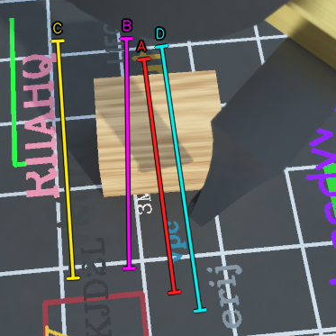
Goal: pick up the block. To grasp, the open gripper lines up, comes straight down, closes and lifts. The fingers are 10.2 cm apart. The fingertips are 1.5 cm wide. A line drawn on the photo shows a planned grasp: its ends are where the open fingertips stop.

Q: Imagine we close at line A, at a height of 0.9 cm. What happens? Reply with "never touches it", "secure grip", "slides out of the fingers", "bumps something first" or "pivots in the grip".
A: secure grip
